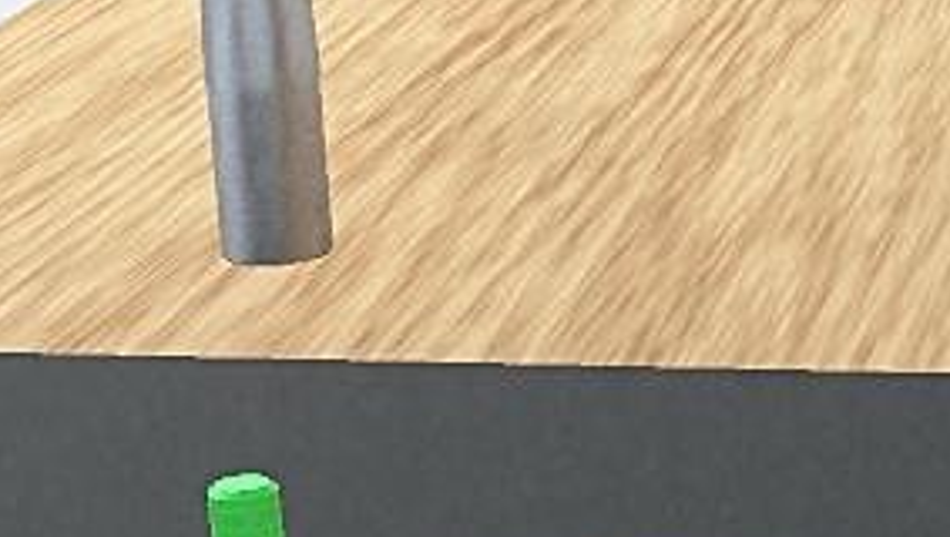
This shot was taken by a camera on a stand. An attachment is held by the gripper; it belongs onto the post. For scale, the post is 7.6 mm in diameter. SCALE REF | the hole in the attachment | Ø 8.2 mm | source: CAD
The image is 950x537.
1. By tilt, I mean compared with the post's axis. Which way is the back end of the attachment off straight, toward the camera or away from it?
Toward the camera, by 3°.

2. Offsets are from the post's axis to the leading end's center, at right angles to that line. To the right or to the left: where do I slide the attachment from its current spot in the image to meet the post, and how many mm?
To the left, 6.4 mm

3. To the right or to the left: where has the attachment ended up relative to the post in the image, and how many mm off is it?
To the right, 6.4 mm

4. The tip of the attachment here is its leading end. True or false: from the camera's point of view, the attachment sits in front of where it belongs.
True
